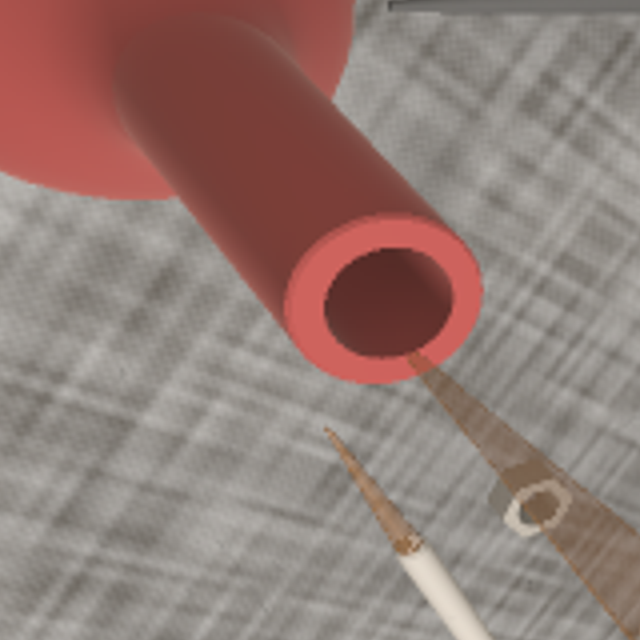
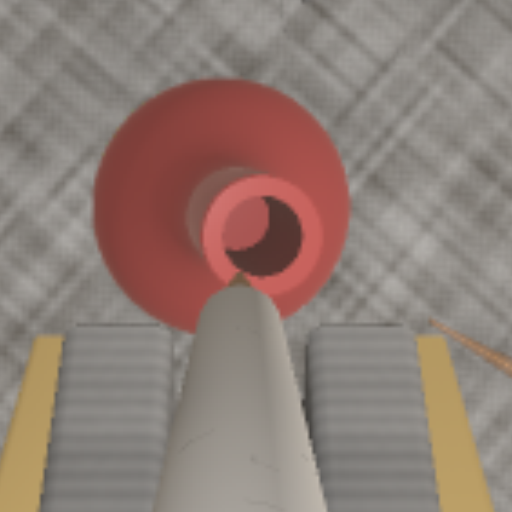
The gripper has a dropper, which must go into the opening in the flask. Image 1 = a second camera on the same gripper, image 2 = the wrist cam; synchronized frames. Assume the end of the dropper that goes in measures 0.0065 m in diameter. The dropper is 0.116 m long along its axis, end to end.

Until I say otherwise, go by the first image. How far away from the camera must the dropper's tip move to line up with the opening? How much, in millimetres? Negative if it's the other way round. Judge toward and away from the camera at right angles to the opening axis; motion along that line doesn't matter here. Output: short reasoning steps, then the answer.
Tip at (414, 358), opening at (391, 304)
Gap along the axis ≈ 14.7 mm
Pushed straight in, it lands at (338, 268)
Its miss has a component of 60.0 px nearer to the camera
Scale that way ≈ 9.91 px/mm
Offset = 60.0 / 9.91 = 6.1 mm
Answer: +6.1

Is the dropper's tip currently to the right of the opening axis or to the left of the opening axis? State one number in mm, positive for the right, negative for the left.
-1.5

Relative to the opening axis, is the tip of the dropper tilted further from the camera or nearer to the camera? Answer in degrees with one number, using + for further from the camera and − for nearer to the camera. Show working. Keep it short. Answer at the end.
If it were straight, the dropper would be seen about 40° from end-on
It's seen about 36° from end-on
Its rear end leans 40 - 36 = 4° nearer to the camera, so its tip points further from the camera
Answer: +4
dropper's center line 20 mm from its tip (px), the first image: (532, 477)
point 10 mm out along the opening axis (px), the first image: (441, 362)
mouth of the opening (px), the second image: (262, 236)
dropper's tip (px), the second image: (239, 276)
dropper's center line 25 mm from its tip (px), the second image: (239, 303)
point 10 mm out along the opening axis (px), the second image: (270, 242)
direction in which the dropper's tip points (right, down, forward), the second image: [0.00, 0.04, 1.00]
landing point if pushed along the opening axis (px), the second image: (230, 264)
